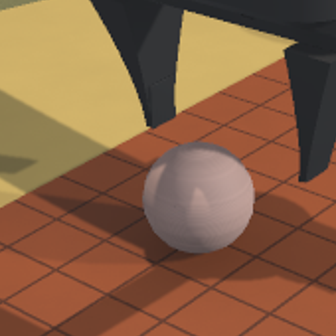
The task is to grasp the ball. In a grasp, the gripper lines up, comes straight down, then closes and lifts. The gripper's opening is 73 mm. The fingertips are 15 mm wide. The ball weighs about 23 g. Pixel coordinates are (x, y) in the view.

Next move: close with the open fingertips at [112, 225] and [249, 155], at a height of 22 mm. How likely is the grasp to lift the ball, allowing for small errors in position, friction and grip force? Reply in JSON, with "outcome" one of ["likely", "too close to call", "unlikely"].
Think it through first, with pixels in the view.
Way in: clear.
The fingers overlap it by 20 mm from their tips.
Width at the pads: 41 mm
Once gripped, the pads press on it about 10° from head-on.
Weight: about 23 g
Center of mass: [198, 197], 7 mm horizontally from the middle of where it's gripped
The pads can hold that.
Answer: {"outcome": "likely"}
